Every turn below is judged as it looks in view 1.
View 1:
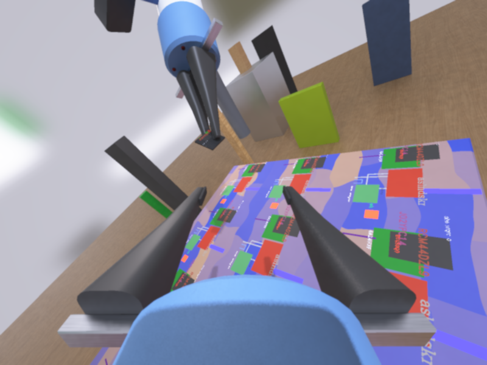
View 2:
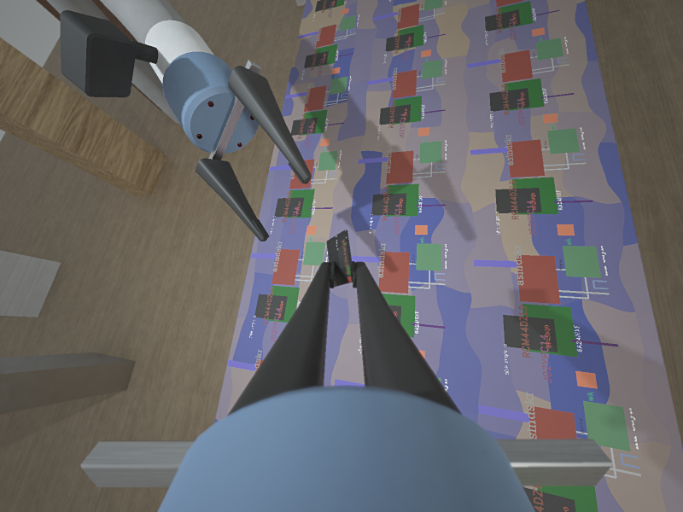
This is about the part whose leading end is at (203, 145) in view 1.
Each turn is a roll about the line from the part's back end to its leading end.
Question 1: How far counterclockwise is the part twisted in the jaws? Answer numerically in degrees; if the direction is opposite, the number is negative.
32
